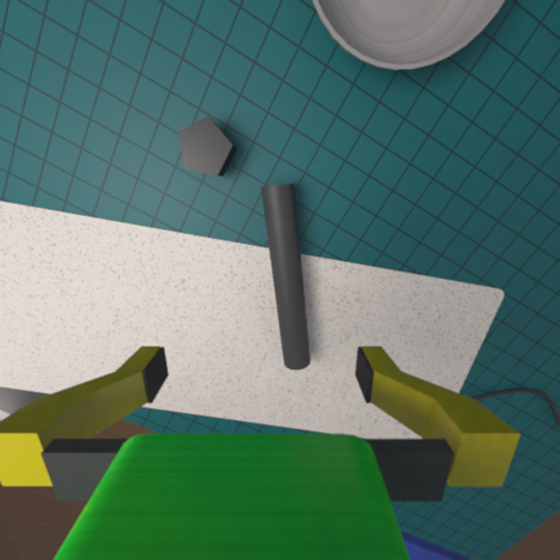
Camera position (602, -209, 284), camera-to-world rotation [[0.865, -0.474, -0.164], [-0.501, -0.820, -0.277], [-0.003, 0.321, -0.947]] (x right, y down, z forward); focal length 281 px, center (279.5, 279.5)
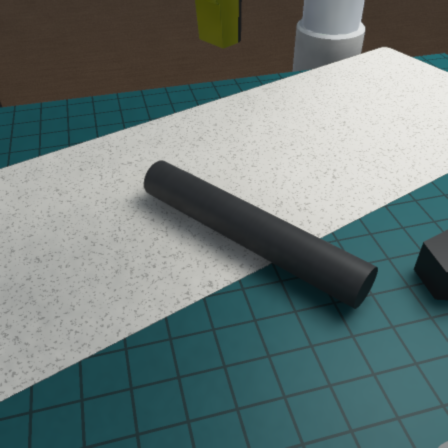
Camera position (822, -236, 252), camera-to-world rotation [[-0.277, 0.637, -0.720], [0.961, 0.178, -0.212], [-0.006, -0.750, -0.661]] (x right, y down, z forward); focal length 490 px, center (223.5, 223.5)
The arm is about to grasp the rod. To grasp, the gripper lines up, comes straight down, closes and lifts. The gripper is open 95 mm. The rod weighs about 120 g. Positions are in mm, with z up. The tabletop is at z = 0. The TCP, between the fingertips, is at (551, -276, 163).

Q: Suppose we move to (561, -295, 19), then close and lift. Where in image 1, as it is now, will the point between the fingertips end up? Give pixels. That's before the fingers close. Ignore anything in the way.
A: (288, 285)

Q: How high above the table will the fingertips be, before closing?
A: 19 mm

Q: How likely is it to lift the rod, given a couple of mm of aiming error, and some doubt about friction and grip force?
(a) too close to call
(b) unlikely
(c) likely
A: a

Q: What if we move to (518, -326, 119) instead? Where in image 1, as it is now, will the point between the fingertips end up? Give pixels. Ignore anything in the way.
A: (262, 395)

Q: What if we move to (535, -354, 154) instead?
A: (304, 455)
